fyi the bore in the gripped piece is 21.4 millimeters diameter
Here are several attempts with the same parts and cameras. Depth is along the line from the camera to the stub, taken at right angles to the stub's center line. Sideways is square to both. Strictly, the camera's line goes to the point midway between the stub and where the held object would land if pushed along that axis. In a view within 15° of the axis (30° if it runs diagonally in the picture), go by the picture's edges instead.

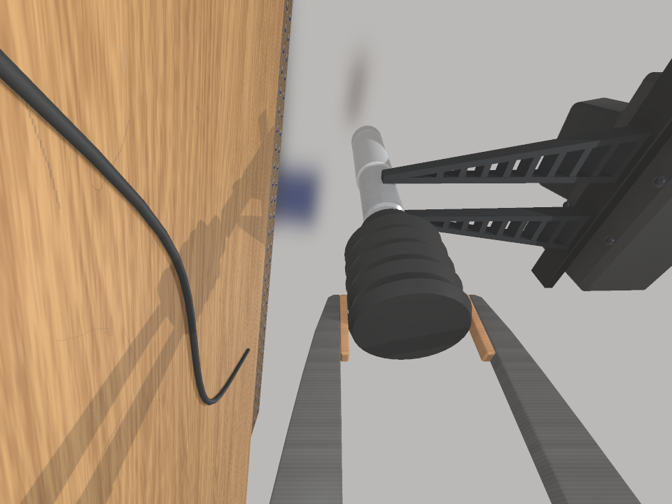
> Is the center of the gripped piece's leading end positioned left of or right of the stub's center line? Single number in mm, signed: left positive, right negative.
0

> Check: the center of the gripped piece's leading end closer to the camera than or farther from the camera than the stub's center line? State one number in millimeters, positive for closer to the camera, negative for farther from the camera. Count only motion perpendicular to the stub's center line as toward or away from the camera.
0
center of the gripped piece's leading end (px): (387, 231)
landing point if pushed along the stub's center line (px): (385, 221)

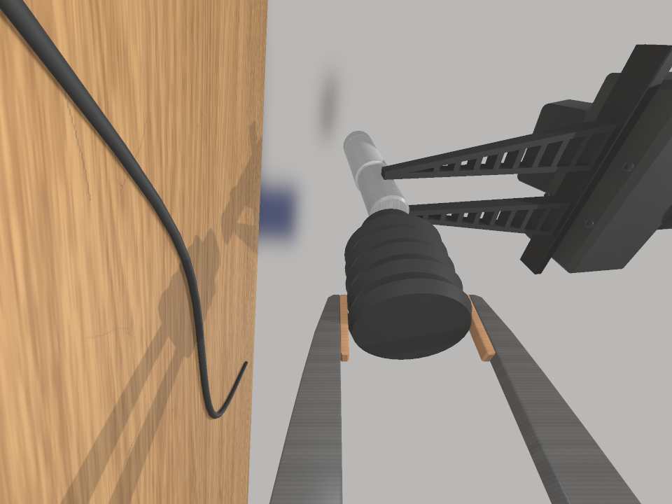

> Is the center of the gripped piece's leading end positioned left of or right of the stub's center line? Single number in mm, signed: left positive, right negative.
4

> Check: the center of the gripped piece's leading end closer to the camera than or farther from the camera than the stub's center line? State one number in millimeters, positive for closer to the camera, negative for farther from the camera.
2
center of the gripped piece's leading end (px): (387, 231)
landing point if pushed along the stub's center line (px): (380, 215)

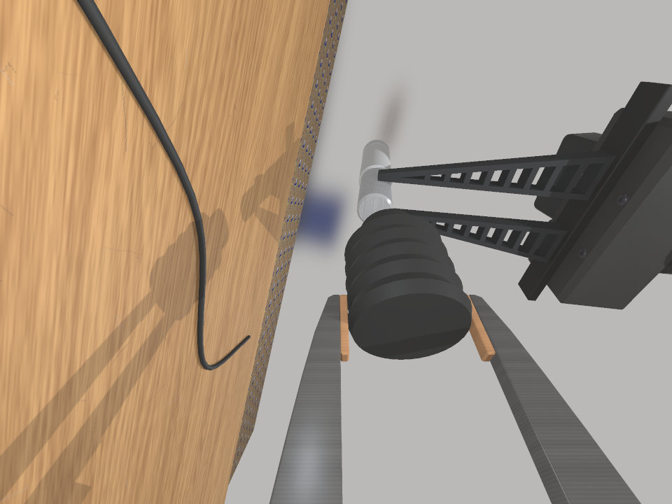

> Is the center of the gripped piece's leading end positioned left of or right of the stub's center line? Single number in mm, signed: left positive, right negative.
-6

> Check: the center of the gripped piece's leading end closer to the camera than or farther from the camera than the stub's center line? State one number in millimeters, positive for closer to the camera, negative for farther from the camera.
5
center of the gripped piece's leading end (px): (387, 231)
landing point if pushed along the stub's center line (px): (386, 202)

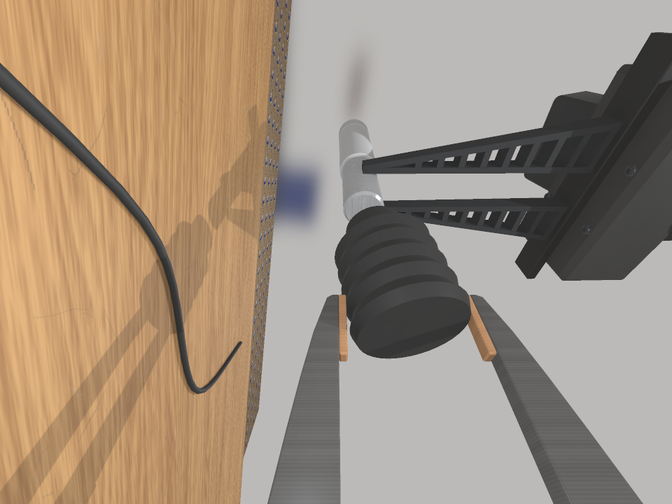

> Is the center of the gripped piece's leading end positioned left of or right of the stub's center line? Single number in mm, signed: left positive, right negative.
-3

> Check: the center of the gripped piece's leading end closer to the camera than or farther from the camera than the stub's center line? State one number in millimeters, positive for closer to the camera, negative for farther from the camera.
-1
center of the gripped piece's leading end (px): (373, 228)
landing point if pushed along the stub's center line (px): (370, 210)

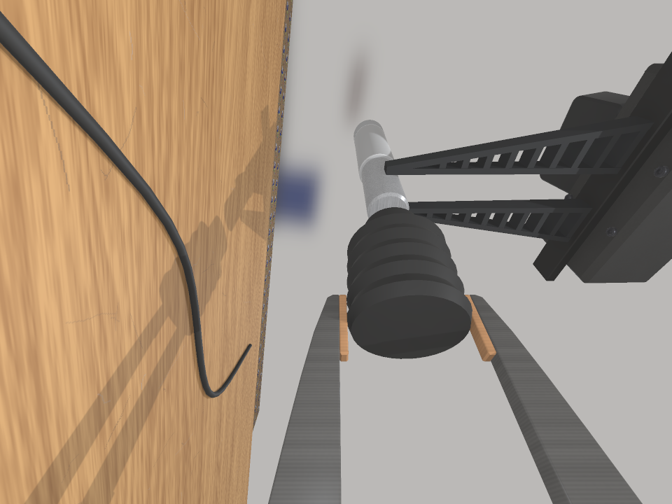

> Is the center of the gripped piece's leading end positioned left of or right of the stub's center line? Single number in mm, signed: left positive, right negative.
1

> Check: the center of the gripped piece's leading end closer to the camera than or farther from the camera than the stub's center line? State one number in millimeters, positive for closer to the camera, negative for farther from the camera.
-2
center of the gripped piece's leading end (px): (391, 230)
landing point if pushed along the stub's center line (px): (387, 215)

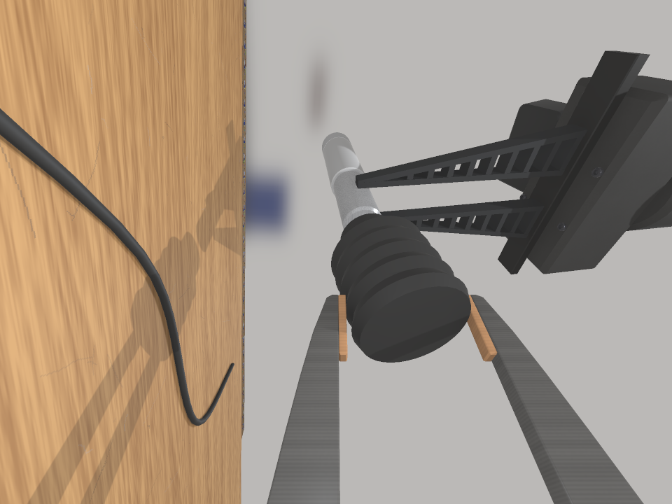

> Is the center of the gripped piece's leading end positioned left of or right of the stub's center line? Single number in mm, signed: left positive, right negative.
0

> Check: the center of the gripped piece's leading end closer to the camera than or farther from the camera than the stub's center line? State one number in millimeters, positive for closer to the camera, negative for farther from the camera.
2
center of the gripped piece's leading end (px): (366, 237)
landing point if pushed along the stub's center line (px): (361, 221)

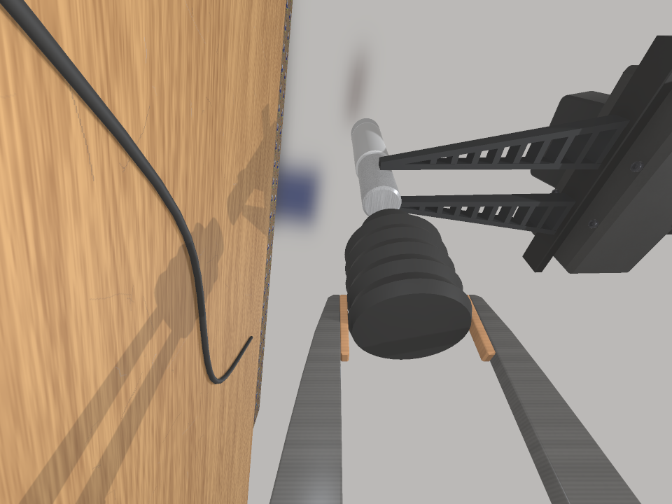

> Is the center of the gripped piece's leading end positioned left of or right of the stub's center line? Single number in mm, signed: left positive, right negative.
0

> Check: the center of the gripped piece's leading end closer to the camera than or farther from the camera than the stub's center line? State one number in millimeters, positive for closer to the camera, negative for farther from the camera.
-1
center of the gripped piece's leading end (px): (387, 231)
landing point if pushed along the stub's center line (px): (381, 206)

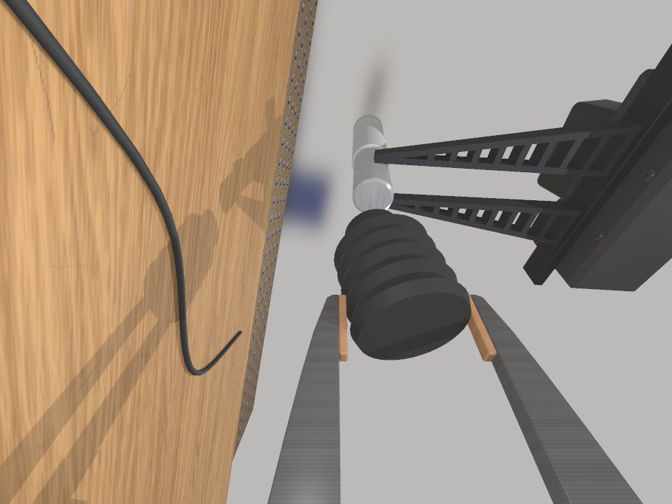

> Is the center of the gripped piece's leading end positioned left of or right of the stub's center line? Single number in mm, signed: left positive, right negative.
2

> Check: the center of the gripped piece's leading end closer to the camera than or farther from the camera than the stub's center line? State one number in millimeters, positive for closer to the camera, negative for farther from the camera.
-7
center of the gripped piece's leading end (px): (371, 232)
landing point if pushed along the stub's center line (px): (370, 210)
